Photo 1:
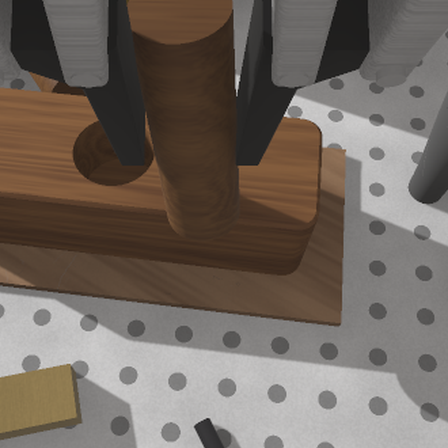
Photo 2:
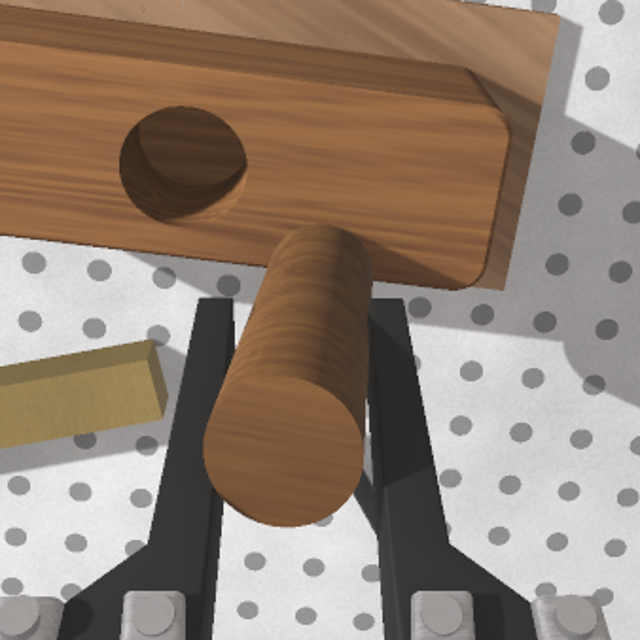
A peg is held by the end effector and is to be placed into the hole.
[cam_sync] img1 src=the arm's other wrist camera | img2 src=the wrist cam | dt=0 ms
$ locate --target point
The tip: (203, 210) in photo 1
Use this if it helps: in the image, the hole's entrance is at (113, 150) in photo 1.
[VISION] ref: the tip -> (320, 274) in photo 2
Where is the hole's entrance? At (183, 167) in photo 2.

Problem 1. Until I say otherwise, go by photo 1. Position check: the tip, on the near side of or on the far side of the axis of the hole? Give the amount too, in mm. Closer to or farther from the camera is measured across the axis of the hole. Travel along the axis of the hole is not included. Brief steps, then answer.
Photo 1: tip at (203, 210), hole at (113, 150)
Photo 2: tip at (320, 274), hole at (183, 167)
Let g be the gap along the axis, d the offset away from photo 1's camera, and s the offset to the right in photo 1
s ≈ 24.7 mm
In photo 1 it looks -21.0 mm out along the axis: 0.58 g + 0.81 d - 0.09 s = -21.0
In photo 2 it looks 10.8 mm out along the axis: 0.36 g - 0.84 d - 0.41 s = 10.8
Solving: g = 1.5 mm, d = -24.3 mm
Final answer: Near side, 24.3 mm
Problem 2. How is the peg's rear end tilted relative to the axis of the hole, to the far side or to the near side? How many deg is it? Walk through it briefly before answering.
If it were straight, the peg would be seen about 29° from end-on
It's seen about 36° from end-on
Its rear end leans 36 - 29 = 7° to the far side, so its tip points to the near side
Final answer: Far side, 7 degrees
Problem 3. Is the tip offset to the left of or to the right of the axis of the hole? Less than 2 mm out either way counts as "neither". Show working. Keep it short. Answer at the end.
Tip at (203, 210), hole at (113, 150)
Gap along the axis ≈ 1.6 mm
Pushed straight in, it lands at (203, 213)
Its miss has a component of 83.6 px right
Scale that way ≈ 3.38 px/mm
Offset = 83.6 / 3.38 = 24.7 mm
Final answer: Right
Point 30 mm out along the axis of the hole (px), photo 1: (100, 83)
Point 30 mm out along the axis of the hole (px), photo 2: (160, 229)
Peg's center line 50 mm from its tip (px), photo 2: (296, 390)
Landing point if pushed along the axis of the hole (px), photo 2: (320, 270)
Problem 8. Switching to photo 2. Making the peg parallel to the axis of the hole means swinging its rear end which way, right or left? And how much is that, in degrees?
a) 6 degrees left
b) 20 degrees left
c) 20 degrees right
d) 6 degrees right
d
